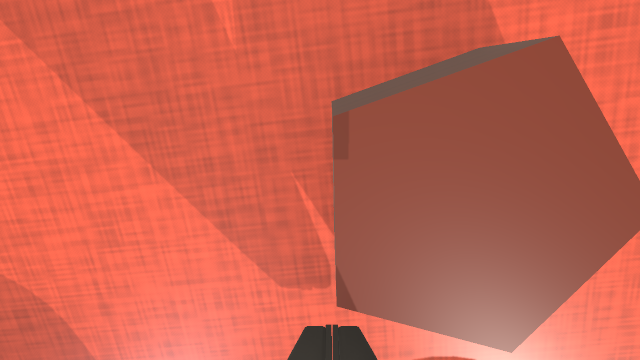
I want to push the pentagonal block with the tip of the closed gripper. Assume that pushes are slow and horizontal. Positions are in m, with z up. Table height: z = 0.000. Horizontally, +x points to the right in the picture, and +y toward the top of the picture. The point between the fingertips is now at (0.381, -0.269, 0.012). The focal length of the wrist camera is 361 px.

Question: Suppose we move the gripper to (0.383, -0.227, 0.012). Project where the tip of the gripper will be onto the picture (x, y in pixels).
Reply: (340, 215)

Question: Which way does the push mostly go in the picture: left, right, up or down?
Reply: up

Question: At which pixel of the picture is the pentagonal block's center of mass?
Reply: (449, 189)

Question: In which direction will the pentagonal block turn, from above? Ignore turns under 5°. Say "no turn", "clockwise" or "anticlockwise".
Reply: clockwise
